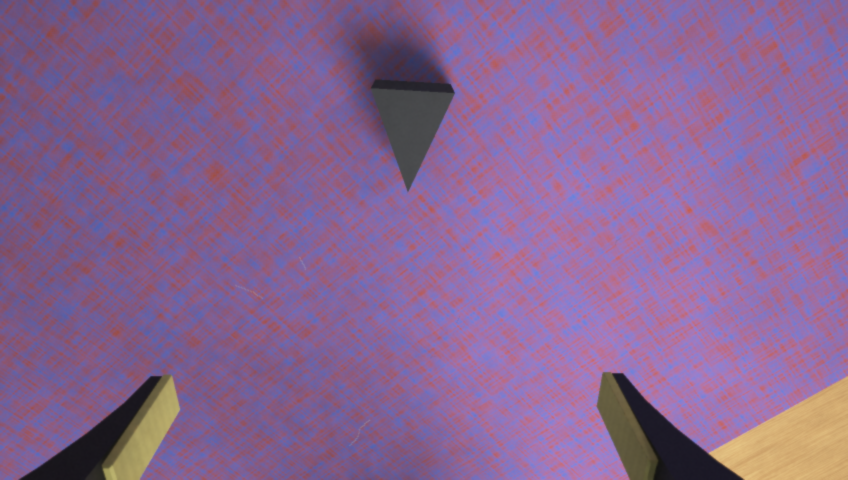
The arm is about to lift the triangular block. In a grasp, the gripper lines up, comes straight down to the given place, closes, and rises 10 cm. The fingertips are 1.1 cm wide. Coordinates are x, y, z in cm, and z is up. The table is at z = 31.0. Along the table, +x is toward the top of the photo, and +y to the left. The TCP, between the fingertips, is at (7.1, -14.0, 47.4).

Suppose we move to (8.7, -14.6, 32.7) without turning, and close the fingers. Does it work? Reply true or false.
true

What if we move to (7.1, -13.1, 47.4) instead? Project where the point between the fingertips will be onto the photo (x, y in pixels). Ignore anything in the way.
(356, 390)

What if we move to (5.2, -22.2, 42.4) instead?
(626, 335)

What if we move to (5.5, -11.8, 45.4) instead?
(320, 388)

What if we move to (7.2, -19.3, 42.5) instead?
(551, 288)

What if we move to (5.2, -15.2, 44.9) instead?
(435, 382)

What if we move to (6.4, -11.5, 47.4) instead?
(292, 411)
